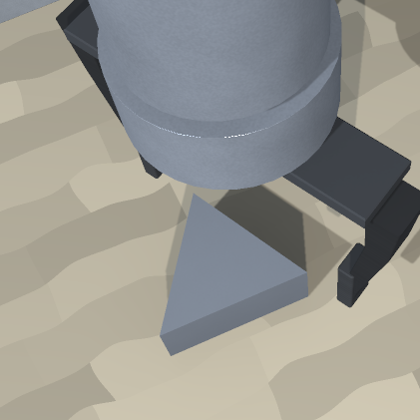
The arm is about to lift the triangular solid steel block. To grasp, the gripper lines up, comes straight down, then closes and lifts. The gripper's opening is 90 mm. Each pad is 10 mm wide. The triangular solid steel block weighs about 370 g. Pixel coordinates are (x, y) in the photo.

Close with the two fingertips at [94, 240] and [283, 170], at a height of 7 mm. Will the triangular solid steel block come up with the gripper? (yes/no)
no
